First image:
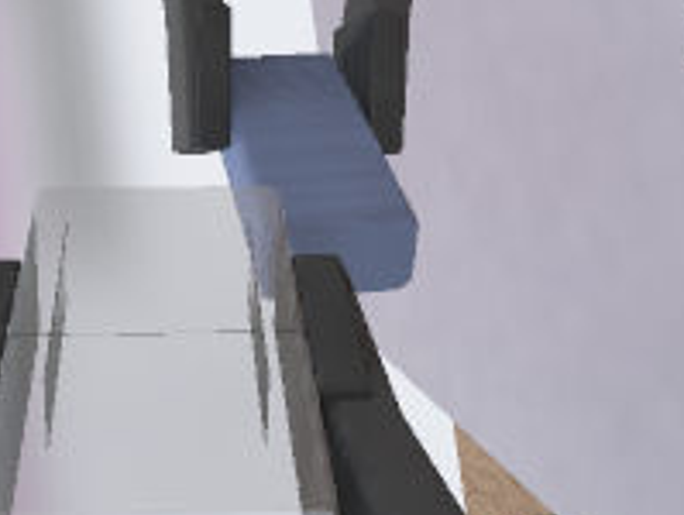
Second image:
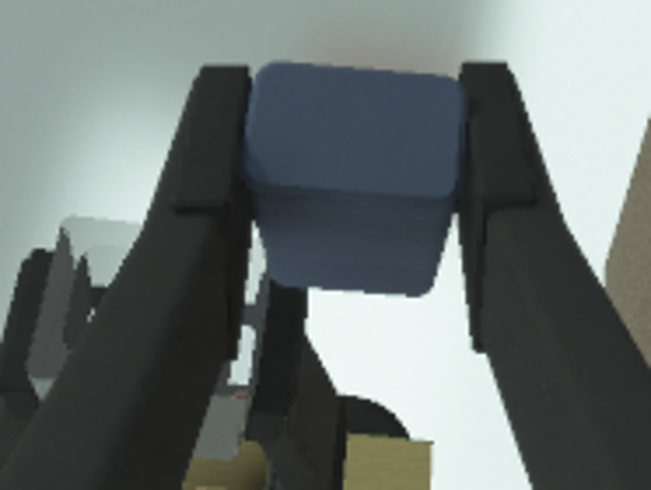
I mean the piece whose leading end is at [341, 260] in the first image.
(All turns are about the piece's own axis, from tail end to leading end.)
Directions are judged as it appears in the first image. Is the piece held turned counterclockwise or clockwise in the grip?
counterclockwise
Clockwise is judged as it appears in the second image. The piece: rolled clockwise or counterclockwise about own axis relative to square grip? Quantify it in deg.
6° clockwise
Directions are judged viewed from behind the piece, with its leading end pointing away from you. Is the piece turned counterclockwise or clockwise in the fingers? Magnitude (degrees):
6° clockwise
